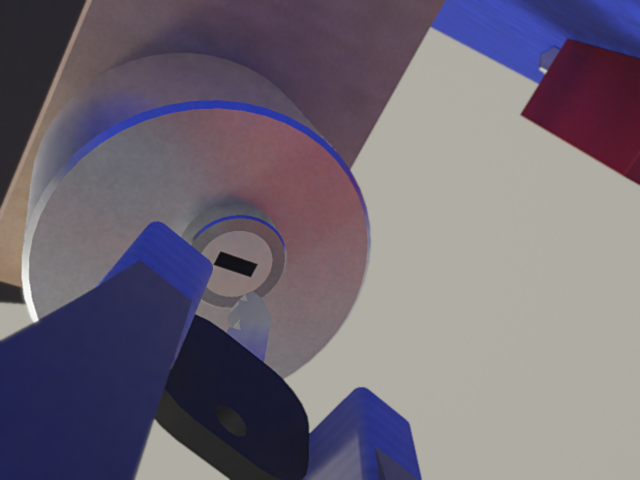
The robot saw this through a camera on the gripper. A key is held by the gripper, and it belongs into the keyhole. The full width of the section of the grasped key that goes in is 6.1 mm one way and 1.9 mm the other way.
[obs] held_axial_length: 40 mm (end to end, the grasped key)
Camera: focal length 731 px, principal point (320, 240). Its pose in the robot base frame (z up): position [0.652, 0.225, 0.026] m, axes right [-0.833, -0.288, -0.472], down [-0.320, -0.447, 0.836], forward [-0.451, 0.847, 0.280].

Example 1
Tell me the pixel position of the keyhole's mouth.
(235, 264)
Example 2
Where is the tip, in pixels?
(253, 299)
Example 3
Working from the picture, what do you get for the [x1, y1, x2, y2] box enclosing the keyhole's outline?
[213, 250, 258, 277]
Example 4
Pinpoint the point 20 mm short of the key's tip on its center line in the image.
(238, 360)
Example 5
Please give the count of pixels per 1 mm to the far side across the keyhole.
5.3
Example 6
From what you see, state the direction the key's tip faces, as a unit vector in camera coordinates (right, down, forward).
[0.00, -0.29, 0.96]
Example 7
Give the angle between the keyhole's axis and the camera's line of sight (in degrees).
31
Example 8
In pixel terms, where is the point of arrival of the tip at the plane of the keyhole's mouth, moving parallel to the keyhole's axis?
(237, 261)
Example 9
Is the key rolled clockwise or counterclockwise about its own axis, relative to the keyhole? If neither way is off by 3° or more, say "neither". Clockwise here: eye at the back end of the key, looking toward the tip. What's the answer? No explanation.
clockwise
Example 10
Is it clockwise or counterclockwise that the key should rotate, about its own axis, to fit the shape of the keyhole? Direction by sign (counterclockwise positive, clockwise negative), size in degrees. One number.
+14
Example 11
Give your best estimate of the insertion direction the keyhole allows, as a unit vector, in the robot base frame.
[0.00, 1.00, 0.00]
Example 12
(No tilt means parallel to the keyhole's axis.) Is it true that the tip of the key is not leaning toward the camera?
Yes
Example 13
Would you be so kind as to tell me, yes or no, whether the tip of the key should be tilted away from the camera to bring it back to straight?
No
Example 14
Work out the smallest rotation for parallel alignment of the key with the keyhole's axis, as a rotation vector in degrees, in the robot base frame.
[-1, 0, -20]
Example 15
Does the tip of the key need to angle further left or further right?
Further left
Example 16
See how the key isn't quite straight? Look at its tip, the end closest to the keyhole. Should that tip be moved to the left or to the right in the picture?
Left
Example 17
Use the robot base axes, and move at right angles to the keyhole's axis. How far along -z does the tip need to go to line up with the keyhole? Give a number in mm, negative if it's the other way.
-1
